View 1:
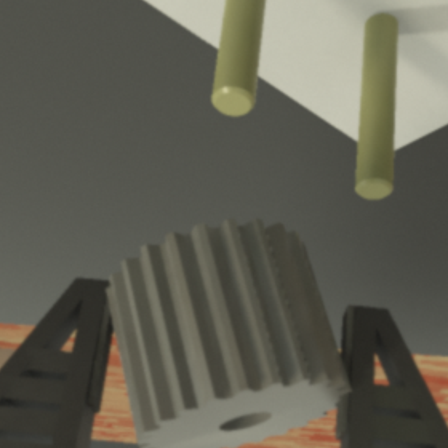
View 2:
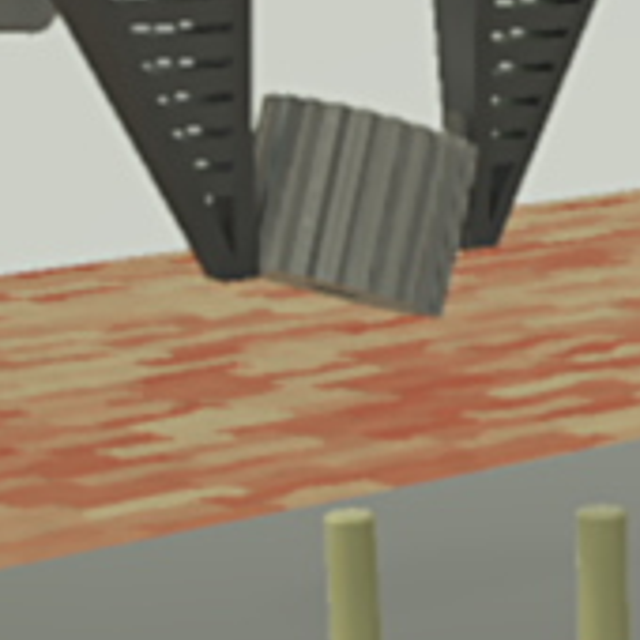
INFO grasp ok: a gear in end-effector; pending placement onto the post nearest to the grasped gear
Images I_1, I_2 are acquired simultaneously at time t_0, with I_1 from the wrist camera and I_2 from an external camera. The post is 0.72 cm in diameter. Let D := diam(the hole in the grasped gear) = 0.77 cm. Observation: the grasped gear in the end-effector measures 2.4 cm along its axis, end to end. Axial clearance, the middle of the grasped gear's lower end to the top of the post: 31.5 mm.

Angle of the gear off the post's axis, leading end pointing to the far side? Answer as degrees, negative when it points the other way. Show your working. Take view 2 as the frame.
If it were straight, the gear would be seen about 81° from end-on
It's seen about 94° from end-on
Its tail end leans 94 - 81 = 13° to the far side, so its leading end points to the near side
=> -13
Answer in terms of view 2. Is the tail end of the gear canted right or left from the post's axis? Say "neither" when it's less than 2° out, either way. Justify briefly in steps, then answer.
Leading end at (334, 291)
20 mm back along its center line: (365, 148)
If it were straight, that would be at (327, 144)
The difference has a component of 38.2 px right
At about 7.31 px/mm, that's 38.2 / 7.31 = 5.2 mm
Its tail end leans asin(5.2 / 20) = 15° that way, so its leading end points left
=> Right
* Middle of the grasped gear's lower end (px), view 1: (207, 275)
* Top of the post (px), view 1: (232, 104)
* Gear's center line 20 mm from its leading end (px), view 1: (239, 398)
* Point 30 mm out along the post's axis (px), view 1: (212, 267)
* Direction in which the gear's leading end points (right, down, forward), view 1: [-0.24, -0.91, 0.34]
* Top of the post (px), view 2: (349, 513)
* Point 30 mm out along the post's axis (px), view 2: (339, 301)
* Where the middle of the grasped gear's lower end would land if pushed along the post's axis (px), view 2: (344, 514)
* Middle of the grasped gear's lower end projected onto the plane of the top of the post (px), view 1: (228, 103)
